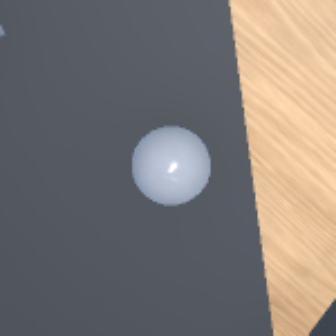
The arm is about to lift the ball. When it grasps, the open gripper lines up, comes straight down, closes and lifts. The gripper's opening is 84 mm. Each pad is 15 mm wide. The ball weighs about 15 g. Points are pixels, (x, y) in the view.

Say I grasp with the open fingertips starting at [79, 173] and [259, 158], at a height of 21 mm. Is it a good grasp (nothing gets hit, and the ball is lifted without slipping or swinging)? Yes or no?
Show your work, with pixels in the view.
Way in: clear.
The fingers overlap it by 15 mm from their tips.
Width at the pads: 35 mm
Once gripped, the pads press on it about 10° from head-on.
Weight: about 15 g
Center of mass: [171, 165], 1 mm horizontally from the middle of where it's gripped
The pads can hold that.
Answer: Yes
